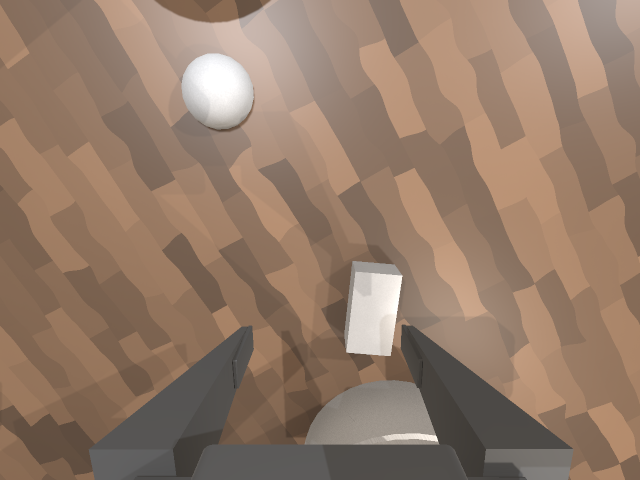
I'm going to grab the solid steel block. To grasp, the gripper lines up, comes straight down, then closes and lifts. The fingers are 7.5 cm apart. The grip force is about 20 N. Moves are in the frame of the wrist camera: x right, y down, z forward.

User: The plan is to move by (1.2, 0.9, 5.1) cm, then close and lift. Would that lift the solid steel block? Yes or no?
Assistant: Yes
